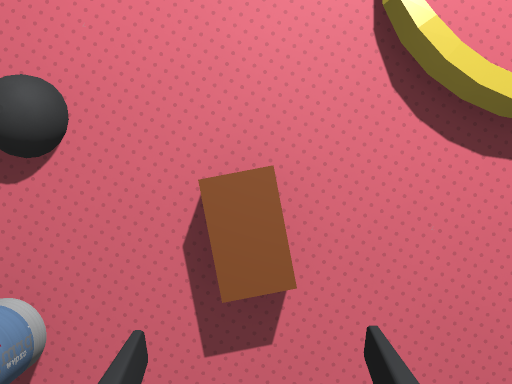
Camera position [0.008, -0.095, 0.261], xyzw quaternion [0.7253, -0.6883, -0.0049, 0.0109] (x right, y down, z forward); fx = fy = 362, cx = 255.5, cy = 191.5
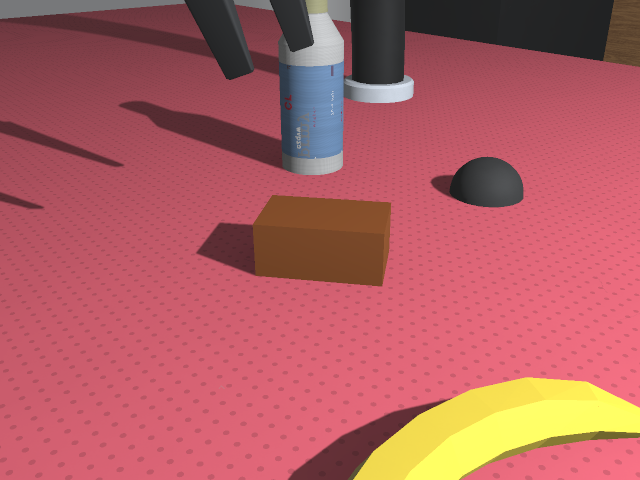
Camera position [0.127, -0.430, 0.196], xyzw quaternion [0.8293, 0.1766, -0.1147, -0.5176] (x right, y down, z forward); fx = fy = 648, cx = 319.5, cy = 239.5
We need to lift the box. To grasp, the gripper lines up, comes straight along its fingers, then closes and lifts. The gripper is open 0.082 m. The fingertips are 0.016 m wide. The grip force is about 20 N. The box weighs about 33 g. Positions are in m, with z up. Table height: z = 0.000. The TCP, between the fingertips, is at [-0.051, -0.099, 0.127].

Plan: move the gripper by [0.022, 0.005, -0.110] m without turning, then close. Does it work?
Yes
